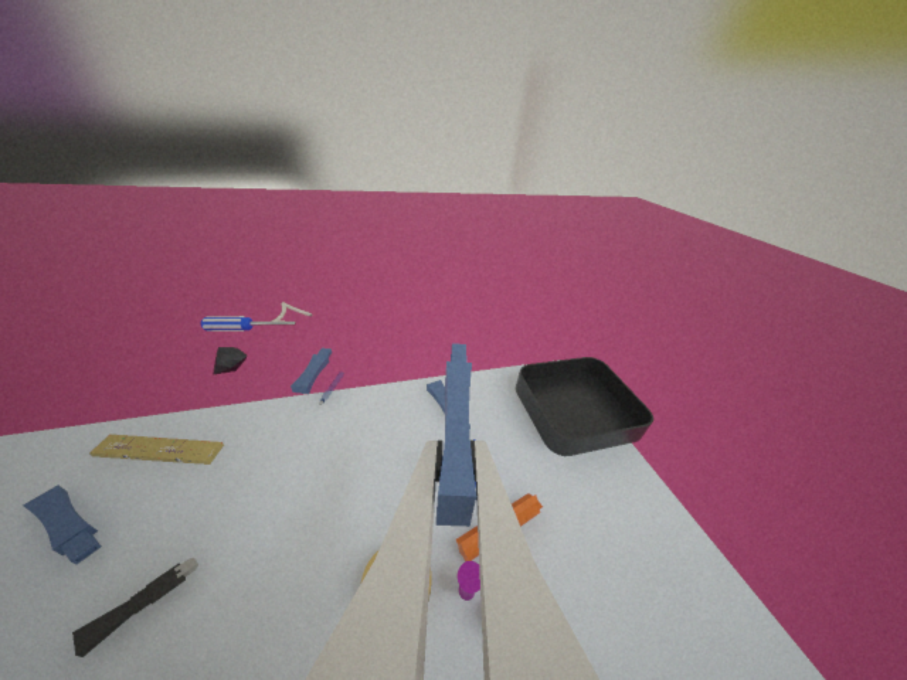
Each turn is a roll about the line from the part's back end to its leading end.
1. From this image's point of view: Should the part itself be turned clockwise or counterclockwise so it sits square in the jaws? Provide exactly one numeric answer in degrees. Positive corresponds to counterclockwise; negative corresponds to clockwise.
4
